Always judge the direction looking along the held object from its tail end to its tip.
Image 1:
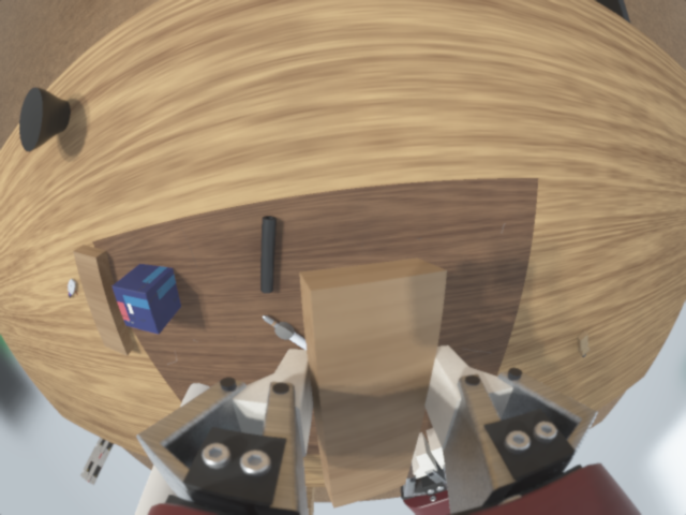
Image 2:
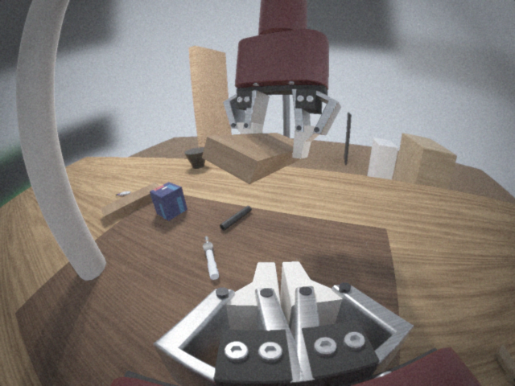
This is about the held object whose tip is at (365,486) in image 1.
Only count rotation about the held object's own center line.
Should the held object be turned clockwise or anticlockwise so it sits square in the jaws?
clockwise

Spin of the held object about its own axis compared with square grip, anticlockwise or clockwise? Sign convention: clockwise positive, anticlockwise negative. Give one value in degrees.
-19
